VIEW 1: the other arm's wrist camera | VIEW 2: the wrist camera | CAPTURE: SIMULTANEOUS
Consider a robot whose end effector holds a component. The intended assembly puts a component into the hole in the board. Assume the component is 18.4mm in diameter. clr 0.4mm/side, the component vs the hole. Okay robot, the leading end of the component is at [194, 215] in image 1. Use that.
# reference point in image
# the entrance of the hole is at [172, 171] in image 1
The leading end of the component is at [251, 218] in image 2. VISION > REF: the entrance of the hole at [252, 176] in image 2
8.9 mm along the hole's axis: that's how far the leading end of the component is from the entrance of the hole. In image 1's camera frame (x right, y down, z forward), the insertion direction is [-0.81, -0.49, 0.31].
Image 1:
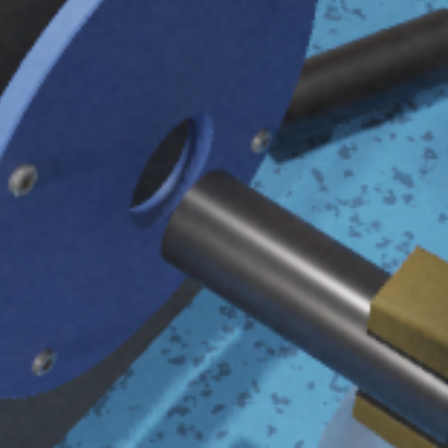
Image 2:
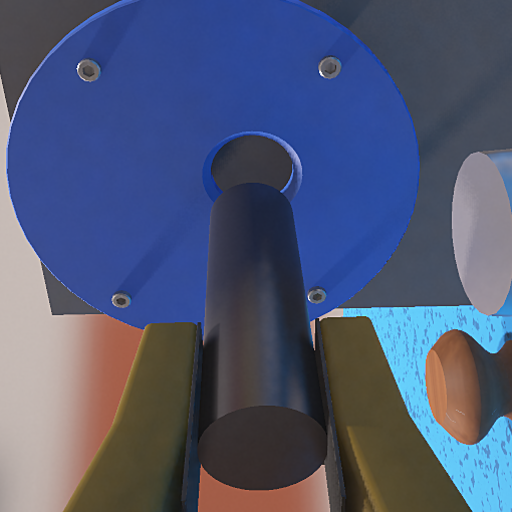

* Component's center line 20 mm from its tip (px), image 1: [290, 276]
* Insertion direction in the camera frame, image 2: [-0.03, -0.48, 0.88]
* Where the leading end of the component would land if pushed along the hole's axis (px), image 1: [153, 189]
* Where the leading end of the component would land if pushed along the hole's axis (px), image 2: [250, 196]
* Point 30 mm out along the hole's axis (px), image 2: [255, 258]
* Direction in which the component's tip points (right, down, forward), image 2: [-0.04, -0.48, 0.88]
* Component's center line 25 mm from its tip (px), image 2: [255, 295]

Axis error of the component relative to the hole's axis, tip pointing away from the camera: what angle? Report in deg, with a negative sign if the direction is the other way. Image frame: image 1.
0

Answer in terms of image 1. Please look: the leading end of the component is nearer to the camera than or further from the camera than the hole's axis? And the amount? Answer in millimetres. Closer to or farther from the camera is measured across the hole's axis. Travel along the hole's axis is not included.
3 mm nearer
